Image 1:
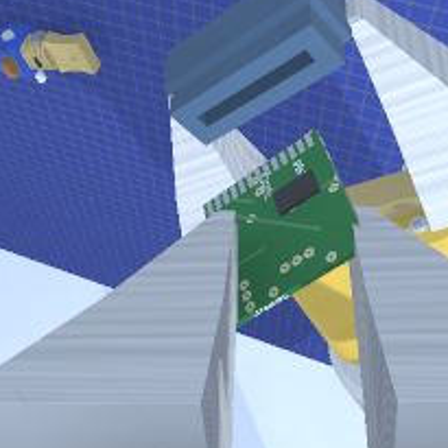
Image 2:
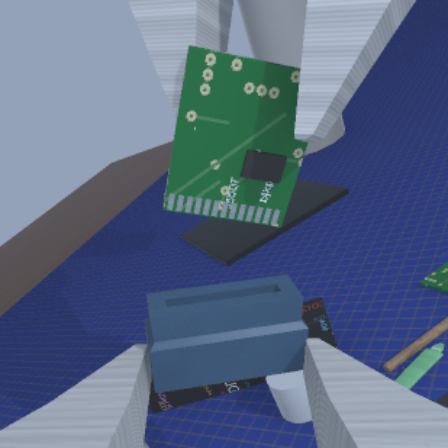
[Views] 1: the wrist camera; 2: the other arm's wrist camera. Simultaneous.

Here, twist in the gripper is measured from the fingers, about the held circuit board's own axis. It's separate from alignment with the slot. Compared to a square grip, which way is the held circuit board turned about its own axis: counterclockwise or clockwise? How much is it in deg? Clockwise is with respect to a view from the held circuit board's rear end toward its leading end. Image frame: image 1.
31.3° counterclockwise
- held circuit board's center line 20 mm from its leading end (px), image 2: (245,124)

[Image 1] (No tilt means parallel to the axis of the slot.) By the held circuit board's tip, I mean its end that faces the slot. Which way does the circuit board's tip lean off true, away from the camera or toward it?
Away
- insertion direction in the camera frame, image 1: [0.05, -0.78, 0.62]
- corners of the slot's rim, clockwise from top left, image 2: (164,299), (276,284), (281,291), (166,307)

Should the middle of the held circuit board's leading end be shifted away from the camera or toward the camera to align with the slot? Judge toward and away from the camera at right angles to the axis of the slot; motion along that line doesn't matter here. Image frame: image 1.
toward

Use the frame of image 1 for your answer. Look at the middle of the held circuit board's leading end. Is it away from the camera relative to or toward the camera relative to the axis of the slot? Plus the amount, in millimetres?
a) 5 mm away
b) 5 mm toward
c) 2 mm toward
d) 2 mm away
d
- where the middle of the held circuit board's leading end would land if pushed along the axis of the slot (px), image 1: (259,97)

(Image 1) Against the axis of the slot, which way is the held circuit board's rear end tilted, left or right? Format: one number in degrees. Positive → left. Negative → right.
-12.6

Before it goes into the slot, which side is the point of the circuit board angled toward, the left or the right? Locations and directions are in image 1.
It's angled toward the left.
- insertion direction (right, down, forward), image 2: [0.06, 0.80, 0.59]
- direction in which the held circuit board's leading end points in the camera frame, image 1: [-0.17, -0.69, 0.70]
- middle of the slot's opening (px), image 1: (253,90)
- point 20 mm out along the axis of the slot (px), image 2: (221,220)
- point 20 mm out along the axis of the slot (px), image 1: (252,157)

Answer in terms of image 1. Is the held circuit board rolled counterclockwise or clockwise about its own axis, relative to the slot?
clockwise
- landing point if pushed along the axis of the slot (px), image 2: (224,299)

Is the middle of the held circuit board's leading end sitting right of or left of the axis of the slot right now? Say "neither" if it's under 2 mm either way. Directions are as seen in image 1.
neither

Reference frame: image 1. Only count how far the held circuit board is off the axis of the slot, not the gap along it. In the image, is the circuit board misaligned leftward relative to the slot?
No
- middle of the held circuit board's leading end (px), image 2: (222,217)
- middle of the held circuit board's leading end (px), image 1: (259,169)
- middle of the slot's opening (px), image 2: (223,295)
